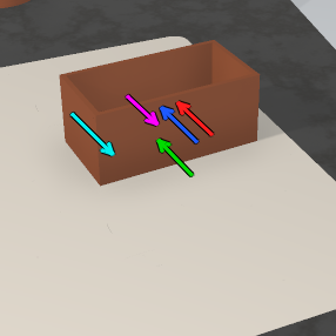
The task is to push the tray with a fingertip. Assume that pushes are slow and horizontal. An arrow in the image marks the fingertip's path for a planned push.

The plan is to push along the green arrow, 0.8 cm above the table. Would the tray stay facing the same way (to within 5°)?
No.
